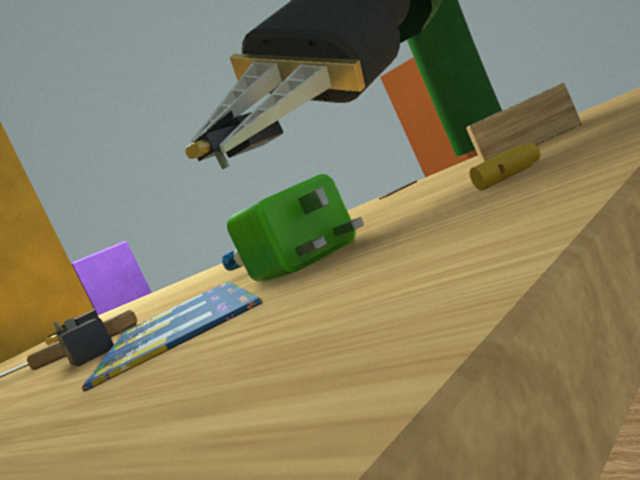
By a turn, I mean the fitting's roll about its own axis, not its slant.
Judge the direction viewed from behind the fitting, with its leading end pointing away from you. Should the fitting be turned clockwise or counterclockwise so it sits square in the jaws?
Counterclockwise
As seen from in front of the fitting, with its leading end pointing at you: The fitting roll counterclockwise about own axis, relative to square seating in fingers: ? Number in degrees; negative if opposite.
29.2
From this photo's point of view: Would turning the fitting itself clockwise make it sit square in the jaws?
Yes
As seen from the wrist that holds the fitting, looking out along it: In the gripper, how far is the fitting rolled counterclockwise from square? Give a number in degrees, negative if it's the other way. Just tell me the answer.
-29.2
